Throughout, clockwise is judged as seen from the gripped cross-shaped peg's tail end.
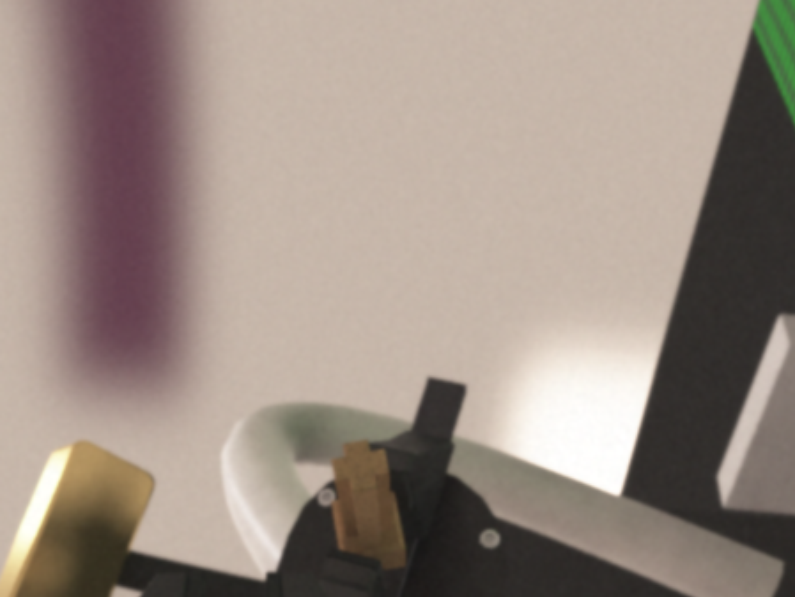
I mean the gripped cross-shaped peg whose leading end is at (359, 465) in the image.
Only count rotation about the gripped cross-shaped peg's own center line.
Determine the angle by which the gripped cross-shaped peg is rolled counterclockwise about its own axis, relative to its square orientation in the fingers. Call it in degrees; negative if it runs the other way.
-27
